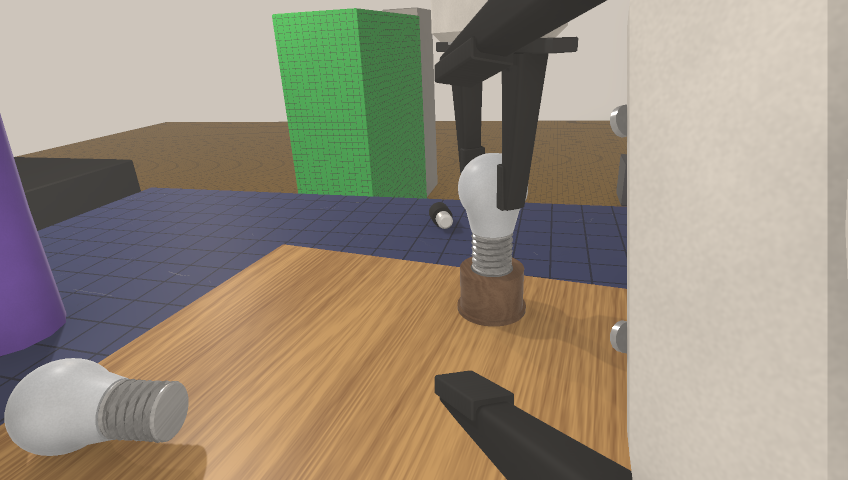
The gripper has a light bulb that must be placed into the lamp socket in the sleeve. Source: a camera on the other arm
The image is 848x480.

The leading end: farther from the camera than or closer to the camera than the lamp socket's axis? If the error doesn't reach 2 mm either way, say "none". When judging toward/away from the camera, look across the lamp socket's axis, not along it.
none

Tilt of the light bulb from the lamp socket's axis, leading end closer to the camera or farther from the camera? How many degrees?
0°

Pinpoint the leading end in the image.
[491, 267]

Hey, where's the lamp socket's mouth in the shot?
[491, 267]

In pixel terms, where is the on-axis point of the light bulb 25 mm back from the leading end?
[492, 231]

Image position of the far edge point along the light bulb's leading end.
[491, 259]

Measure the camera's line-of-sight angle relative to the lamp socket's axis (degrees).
63

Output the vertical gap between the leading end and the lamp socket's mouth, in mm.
0

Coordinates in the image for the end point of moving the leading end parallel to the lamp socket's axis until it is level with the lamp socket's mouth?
[491, 267]
